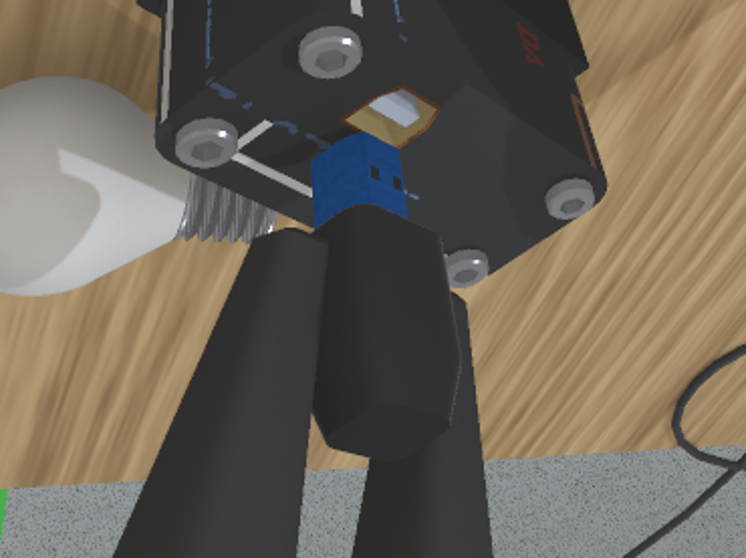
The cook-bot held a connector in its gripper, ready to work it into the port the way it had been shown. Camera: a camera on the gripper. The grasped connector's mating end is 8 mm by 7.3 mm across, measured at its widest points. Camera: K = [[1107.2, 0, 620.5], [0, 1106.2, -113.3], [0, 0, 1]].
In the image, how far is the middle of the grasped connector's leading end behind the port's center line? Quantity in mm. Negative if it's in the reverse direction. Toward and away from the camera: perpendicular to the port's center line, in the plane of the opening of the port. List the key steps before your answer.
Leading end at (358, 155), port at (394, 116)
Gap along the axis ≈ 1.4 mm
Pushed straight in, it lands at (357, 145)
Its miss has a component of 21.8 px away from the viewer
Scale that way ≈ 5.48 px/mm
Offset = 21.8 / 5.48 = 4.0 mm
So: 4.0
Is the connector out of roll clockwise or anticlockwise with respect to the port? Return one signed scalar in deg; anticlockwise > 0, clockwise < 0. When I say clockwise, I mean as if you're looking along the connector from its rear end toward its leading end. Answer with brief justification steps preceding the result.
Across its leading end, its midline runs from (336, 172) to (381, 138)
Matched to the port, that would run from (335, 171) to (381, 138)
So it's rolled about 2° anticlockwise
So: 2
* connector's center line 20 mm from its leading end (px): (375, 310)
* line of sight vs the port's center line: 50°
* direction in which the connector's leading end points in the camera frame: [-0.26, -0.62, 0.74]
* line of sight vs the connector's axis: 52°
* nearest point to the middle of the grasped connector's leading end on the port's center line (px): (396, 126)
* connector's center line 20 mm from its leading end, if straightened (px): (375, 310)
